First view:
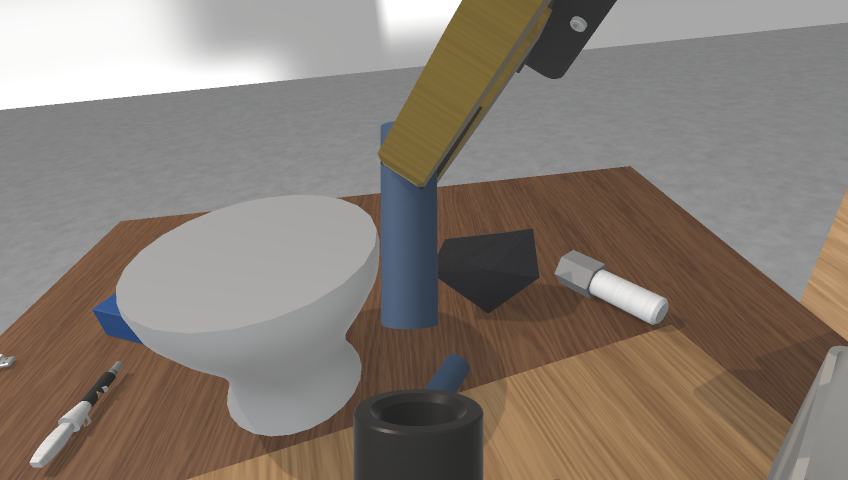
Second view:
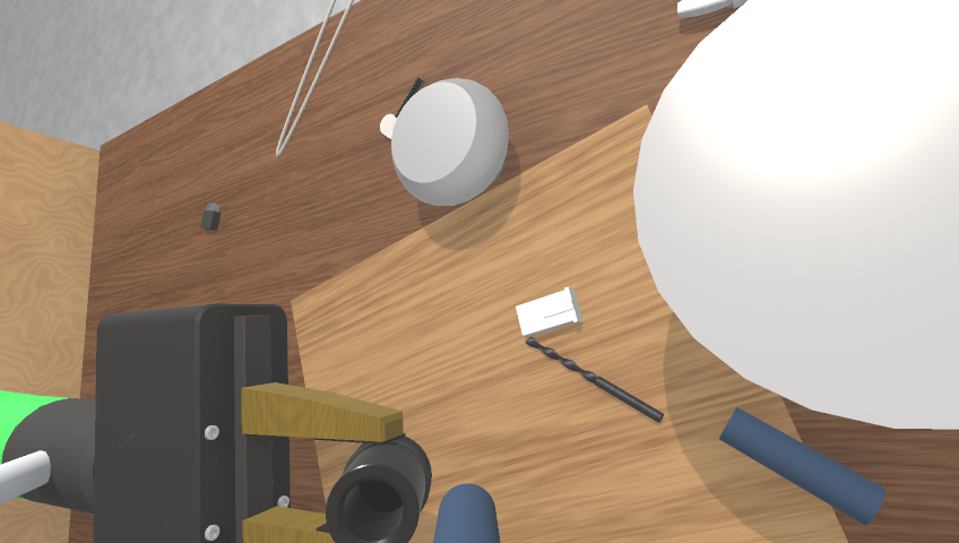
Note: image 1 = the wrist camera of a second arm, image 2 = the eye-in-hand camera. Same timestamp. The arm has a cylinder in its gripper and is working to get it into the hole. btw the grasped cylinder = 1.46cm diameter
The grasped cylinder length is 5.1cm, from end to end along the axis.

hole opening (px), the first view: x=418, y=407
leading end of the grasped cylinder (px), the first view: x=410, y=323
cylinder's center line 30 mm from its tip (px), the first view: x=409, y=208
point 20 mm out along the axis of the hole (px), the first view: x=418, y=308
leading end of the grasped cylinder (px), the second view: x=467, y=513
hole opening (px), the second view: x=372, y=512
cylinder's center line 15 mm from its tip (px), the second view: x=466, y=536
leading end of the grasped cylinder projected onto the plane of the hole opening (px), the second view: x=466, y=496
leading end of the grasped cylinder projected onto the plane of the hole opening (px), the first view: x=410, y=373
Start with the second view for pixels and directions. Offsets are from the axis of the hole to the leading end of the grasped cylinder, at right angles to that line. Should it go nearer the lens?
No
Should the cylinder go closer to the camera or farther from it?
Farther
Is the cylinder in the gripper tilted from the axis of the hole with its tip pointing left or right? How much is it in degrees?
right, 1°
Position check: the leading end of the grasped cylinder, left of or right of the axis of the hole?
right
